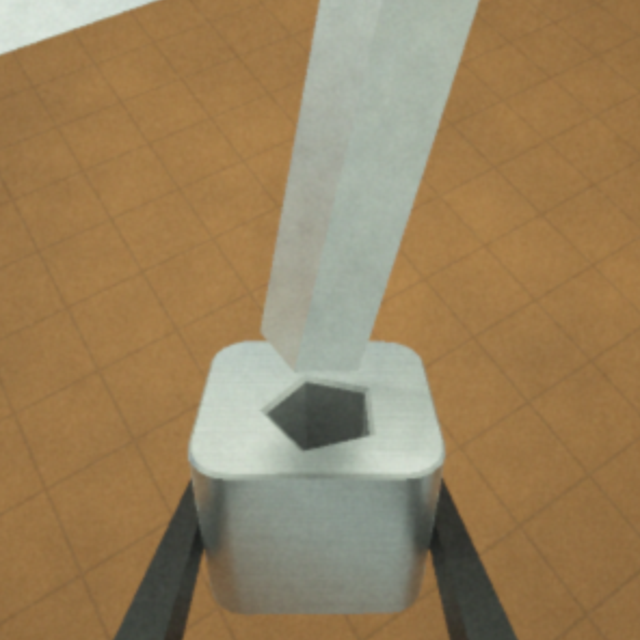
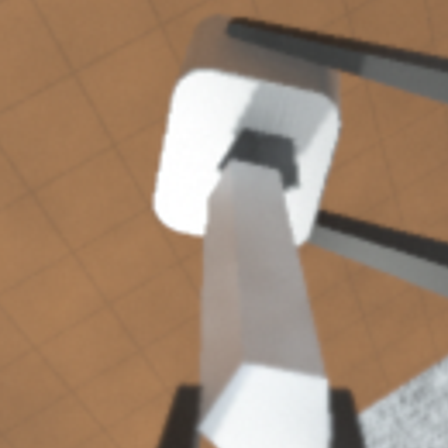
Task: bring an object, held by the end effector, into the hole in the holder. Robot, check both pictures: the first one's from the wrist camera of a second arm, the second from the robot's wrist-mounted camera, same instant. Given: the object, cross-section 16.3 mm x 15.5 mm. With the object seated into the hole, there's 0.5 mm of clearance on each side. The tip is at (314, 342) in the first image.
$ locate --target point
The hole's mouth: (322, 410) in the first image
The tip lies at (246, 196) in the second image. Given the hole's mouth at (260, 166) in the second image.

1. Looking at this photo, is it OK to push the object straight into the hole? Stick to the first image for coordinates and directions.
No. Swing the object's rear end 12° left and 3° away from the camera, pivoting on its tip. Turn it 2° counterclockwise, as seen from its rear end. Move the object 1.3 mm right and 2.1 mm towards the camera. Then guide it straight in.
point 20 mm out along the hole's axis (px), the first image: (323, 303)
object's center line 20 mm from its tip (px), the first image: (344, 225)
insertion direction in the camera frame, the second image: [0.00, -0.53, 0.85]
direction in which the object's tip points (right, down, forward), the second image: [-0.10, -0.37, 0.92]
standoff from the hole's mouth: 11.9 mm
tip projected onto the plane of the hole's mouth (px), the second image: (250, 169)
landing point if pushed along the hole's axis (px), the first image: (314, 402)
